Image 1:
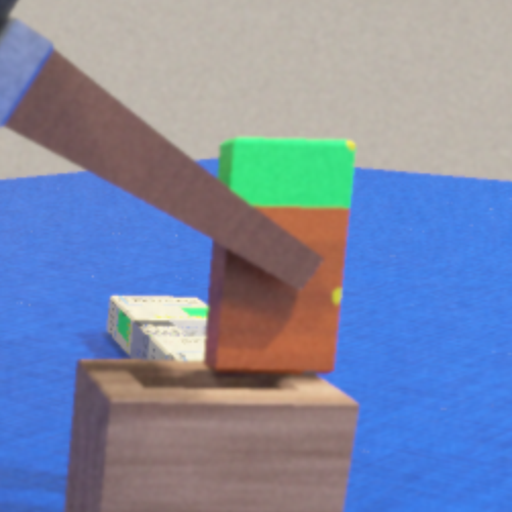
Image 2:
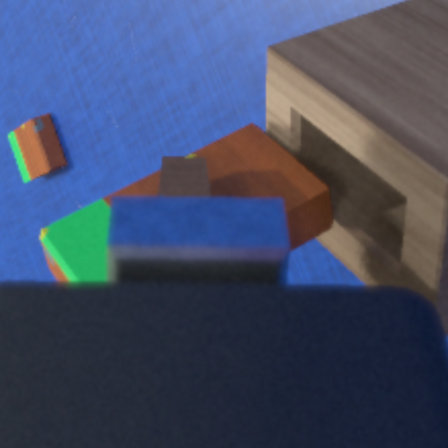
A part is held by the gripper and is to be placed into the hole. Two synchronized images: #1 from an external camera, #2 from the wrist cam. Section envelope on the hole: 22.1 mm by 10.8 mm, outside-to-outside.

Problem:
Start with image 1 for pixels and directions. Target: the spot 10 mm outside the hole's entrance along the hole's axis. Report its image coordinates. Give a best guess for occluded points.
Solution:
(217, 316)

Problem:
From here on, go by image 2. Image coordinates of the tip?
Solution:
(295, 171)

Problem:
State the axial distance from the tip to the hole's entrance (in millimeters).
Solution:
1

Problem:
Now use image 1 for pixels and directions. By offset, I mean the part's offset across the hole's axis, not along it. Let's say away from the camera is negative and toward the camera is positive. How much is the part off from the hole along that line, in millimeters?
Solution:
-6 mm

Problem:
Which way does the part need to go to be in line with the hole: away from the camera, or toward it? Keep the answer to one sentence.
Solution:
It needs to go toward the camera.

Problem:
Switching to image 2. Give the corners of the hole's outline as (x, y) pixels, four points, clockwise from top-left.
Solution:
(295, 116), (400, 200), (394, 266), (293, 178)

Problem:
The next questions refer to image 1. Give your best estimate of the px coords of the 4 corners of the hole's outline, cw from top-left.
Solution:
(132, 369), (269, 371), (292, 389), (148, 386)

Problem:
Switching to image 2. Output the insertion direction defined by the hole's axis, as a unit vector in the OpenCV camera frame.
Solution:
[0.86, -0.27, 0.44]

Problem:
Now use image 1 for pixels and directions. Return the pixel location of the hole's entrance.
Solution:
(210, 379)

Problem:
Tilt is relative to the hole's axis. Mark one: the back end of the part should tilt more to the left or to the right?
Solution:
right

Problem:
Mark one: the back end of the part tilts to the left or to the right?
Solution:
left

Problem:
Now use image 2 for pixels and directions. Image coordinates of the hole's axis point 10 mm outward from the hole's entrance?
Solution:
(281, 214)

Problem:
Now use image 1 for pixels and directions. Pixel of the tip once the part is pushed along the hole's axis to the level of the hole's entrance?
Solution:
(266, 375)

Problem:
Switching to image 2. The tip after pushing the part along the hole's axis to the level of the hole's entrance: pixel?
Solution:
(298, 169)

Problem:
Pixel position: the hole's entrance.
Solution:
(342, 188)

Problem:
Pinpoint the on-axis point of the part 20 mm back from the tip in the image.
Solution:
(175, 235)

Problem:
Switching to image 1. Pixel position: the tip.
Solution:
(266, 371)

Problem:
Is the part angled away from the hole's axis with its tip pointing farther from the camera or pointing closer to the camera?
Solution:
closer

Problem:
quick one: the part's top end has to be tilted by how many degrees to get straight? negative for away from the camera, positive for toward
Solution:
+8°

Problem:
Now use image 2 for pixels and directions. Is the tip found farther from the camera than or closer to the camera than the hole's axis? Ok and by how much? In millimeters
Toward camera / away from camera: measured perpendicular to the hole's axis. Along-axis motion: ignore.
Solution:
9 mm farther

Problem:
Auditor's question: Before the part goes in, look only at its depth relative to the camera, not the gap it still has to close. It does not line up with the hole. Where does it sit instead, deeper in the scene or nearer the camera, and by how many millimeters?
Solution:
Deeper in the scene, 9 mm

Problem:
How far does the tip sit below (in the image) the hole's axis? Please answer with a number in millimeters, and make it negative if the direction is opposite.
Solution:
-5

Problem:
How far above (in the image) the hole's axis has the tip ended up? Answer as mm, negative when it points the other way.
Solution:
+5
